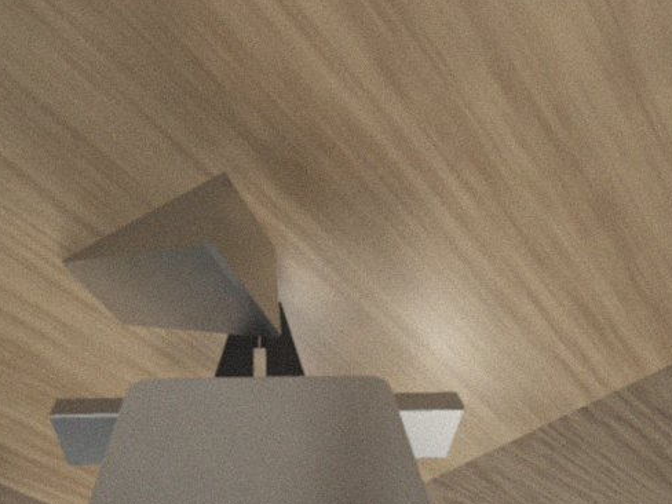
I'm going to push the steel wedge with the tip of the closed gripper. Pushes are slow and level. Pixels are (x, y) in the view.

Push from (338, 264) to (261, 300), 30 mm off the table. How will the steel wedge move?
It slides, and turns clockwise by about 15° (seen from above).

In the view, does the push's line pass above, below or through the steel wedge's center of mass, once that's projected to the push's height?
Below it

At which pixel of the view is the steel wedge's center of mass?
(186, 265)
